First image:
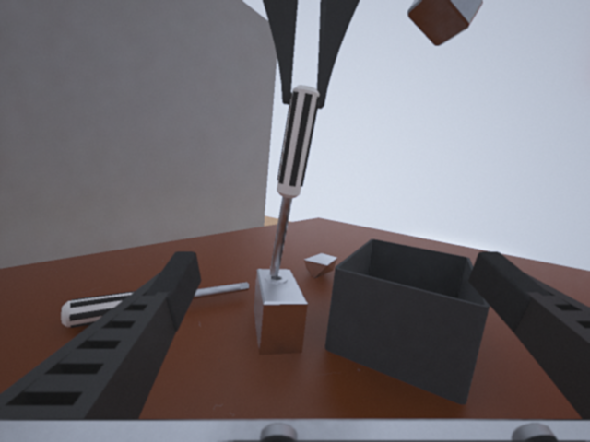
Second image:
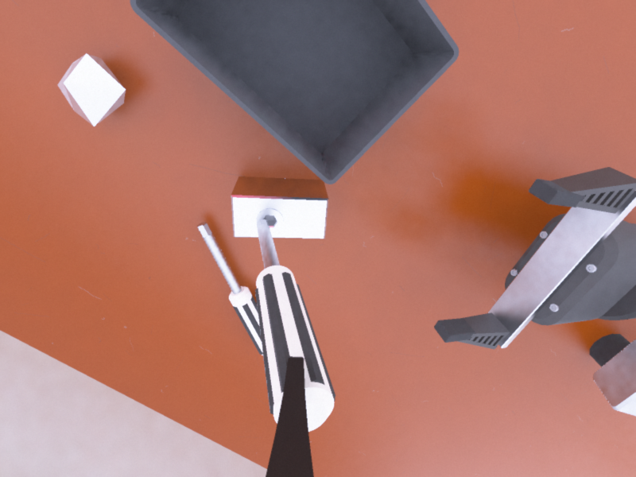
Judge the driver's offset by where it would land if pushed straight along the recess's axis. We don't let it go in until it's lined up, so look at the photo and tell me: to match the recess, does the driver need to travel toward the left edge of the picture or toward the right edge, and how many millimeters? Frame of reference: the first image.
Toward the right edge, 2.5 mm

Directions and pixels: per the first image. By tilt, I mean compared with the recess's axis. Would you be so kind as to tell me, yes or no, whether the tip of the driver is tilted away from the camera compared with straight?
Yes

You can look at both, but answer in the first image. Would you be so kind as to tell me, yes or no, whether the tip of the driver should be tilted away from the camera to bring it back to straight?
No

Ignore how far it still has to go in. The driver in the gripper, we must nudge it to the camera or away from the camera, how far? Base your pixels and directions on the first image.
To the camera, 4.8 mm.

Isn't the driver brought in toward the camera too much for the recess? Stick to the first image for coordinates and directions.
No

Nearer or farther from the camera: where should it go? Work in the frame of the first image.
nearer

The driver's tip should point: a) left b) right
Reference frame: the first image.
b
